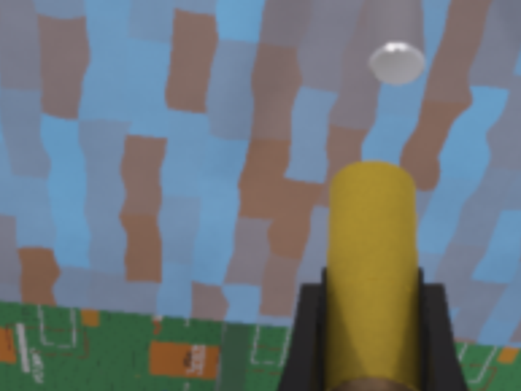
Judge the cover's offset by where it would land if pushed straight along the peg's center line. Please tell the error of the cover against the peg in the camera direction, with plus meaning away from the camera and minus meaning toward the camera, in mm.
+11 mm
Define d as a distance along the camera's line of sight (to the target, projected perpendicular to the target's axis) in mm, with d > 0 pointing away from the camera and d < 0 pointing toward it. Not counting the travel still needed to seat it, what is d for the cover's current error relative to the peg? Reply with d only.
11
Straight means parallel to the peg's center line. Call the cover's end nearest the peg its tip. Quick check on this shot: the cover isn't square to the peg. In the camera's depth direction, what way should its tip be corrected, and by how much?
Toward the camera, 3°
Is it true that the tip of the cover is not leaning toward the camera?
Yes
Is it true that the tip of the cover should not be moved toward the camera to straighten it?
No
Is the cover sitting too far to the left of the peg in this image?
Yes
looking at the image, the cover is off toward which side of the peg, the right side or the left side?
the left side
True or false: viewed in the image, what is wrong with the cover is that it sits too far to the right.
False
